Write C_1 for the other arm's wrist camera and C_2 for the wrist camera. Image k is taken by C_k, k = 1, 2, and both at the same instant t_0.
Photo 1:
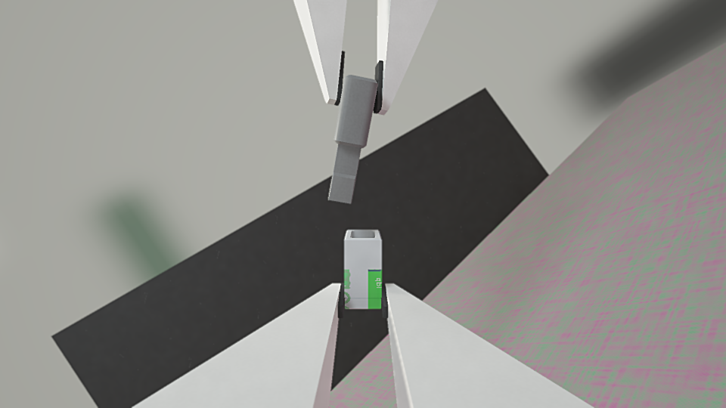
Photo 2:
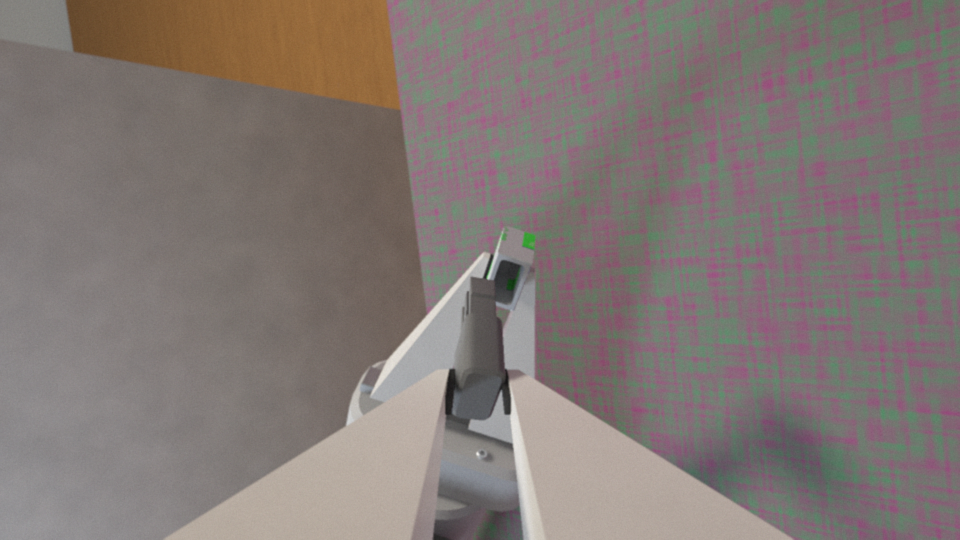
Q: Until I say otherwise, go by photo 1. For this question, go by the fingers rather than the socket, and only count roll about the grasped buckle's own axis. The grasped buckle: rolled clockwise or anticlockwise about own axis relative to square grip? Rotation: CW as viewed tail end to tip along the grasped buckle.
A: clockwise

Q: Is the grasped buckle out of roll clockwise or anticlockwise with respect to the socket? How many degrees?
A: 3° anticlockwise

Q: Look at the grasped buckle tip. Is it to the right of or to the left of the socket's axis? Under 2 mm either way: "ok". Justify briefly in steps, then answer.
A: Tip at [340, 197], socket at [363, 234]
Gap along the axis ≈ 13.1 mm
Pushed straight in, it lands at [340, 234]
Its miss has a component of 22.6 px to the left
Scale that way ≈ 2.77 px/mm
Offset = 22.6 / 2.77 = 8.2 mm
Answer: left

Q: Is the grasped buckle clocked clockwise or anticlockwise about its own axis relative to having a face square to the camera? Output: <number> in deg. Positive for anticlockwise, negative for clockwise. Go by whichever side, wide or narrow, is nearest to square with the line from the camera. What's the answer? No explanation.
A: 1

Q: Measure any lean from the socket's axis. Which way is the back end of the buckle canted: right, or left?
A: It's canted right.

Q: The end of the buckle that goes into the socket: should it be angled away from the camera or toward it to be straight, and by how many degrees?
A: Toward the camera, 7°

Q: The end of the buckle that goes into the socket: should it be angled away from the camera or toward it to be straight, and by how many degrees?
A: Toward the camera, 7°

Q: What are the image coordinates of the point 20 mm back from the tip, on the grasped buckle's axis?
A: [350, 142]

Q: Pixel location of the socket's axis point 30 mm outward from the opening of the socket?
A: [363, 150]

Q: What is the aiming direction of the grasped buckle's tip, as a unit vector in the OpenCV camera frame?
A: [-0.18, 0.97, 0.19]

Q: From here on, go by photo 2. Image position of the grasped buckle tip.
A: [477, 295]

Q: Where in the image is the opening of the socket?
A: [505, 283]

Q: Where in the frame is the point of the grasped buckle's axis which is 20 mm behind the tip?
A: [477, 339]

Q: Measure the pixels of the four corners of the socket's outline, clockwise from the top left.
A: [501, 258], [525, 266], [510, 306], [486, 298]

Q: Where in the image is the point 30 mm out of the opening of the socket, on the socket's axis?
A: [496, 332]

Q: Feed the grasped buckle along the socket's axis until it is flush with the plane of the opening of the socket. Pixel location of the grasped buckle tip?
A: [483, 276]

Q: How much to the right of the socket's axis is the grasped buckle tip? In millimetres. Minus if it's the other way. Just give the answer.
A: -8.1

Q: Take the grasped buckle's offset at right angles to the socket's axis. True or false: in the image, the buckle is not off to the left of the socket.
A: False
